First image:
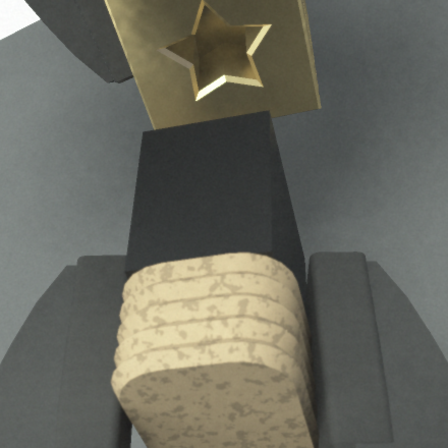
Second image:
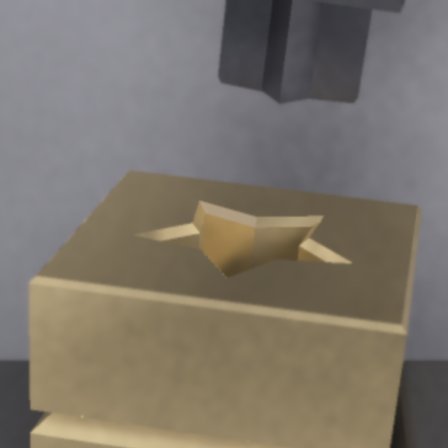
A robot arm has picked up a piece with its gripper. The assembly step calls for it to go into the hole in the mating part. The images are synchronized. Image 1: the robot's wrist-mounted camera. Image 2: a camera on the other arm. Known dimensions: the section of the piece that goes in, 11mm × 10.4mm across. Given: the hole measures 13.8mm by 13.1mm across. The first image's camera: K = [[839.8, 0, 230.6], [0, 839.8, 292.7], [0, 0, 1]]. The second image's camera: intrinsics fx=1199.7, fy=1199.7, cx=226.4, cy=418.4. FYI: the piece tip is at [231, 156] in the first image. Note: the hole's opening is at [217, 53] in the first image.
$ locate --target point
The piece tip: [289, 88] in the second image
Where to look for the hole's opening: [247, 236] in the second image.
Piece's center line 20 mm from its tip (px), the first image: [228, 262]
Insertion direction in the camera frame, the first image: [-0.02, -0.76, 0.65]
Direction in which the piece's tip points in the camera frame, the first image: [0.02, -0.77, 0.64]
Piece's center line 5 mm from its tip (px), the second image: [298, 22]
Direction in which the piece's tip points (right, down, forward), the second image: [-0.11, 0.87, 0.47]
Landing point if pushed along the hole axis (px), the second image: [280, 193]
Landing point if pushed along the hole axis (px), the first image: [230, 119]
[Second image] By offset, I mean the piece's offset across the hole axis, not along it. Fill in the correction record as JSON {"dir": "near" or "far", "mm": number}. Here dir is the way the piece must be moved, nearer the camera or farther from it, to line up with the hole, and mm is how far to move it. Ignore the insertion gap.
{"dir": "near", "mm": 11.0}
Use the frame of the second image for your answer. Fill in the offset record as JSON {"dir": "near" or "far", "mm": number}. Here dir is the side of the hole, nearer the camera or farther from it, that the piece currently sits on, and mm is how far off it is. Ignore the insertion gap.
{"dir": "far", "mm": 11.0}
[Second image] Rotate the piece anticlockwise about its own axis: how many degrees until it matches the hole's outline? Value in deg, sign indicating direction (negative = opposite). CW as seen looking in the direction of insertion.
0
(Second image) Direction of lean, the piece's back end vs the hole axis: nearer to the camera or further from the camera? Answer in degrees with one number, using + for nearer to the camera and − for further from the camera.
0
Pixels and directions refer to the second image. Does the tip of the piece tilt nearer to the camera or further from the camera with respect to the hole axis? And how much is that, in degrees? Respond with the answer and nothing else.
0°
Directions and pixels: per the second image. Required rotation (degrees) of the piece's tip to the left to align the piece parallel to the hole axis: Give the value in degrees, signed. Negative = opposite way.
-2
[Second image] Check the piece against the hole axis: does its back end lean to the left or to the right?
Right
